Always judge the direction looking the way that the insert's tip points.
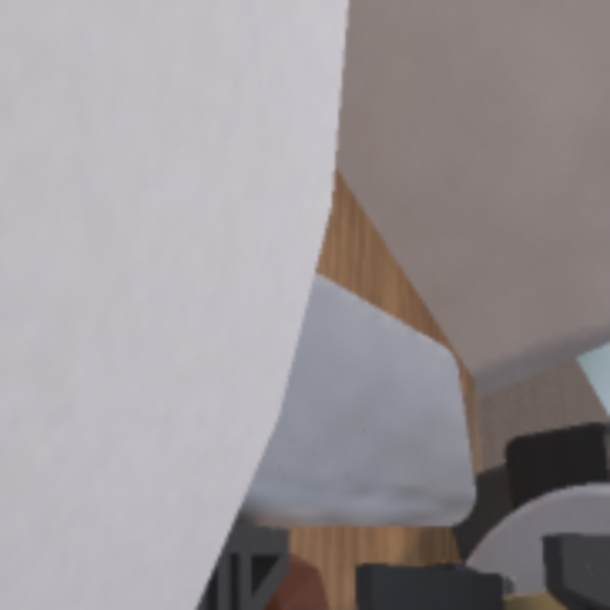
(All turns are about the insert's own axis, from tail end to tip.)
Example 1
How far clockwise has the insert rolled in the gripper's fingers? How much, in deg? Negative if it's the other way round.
-8
